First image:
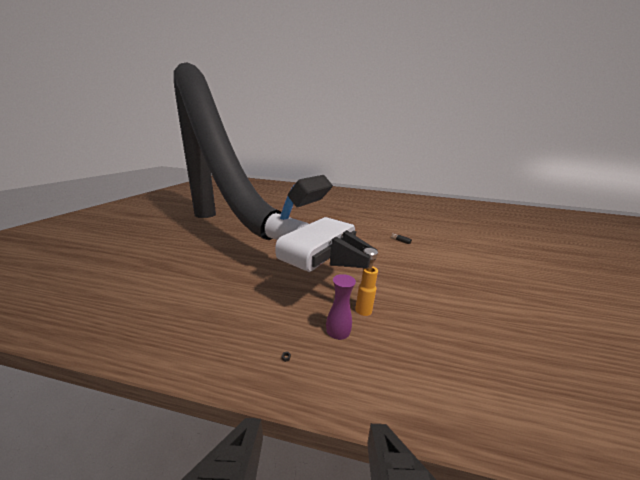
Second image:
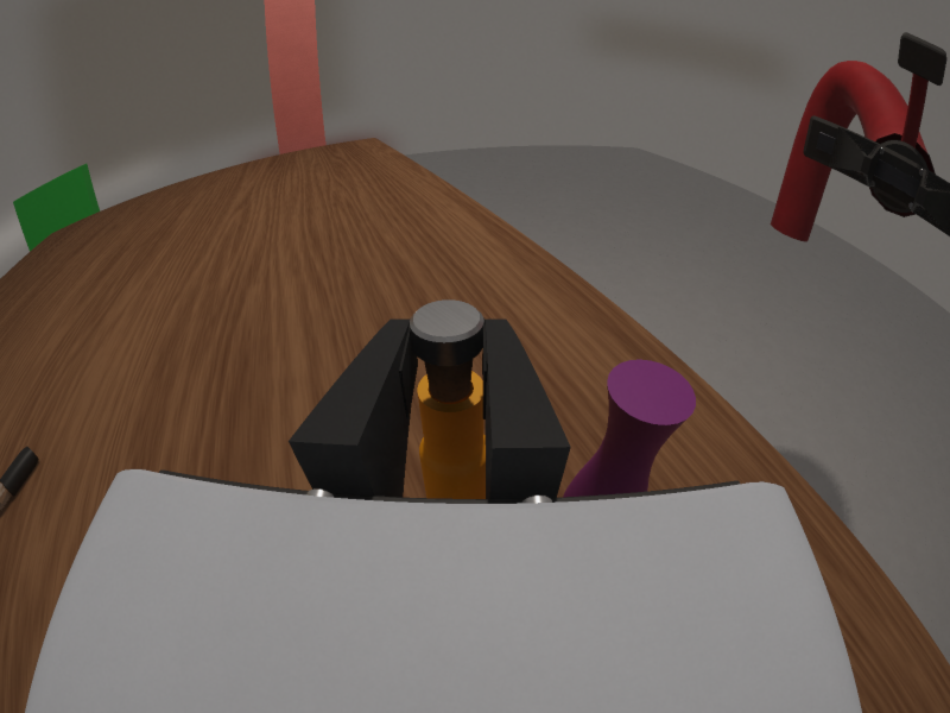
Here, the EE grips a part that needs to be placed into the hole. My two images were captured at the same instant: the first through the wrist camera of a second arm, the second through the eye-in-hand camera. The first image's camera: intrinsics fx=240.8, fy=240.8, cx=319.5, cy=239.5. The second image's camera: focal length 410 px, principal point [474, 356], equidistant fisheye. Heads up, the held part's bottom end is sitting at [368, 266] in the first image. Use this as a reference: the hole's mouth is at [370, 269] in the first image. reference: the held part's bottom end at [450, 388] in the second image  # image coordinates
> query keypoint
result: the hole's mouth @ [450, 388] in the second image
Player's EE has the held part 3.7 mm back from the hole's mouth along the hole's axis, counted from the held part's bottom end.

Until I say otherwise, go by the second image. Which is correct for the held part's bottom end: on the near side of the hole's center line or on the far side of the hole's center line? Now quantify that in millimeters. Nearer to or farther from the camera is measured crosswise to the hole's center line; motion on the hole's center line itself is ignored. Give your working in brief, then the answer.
The second image: tip at [450, 388], hole at [450, 388]
The first image: tip at [368, 266], hole at [370, 269]
Let g be the gap along the axis, d the offset away from the second image's camera, and s the offset to the right in the second image
s ≈ -0.3 mm
In the second image it looks 0.0 mm out along the axis: 0.73 g + 0.68 d = 0.0
In the first image it looks -3.8 mm across the axis (right is positive): 0.97 d - 0.23 s = -3.8
Solving: g = 3.7 mm, d = -4.0 mm
=> 4.0 mm to the near side
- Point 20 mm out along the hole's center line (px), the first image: [372, 257]
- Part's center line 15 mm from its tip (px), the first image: [369, 257]
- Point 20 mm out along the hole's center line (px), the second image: [448, 334]
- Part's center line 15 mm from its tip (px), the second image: [447, 347]
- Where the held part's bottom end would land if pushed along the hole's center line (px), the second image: [450, 397]
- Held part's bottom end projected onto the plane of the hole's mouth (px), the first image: [367, 268]
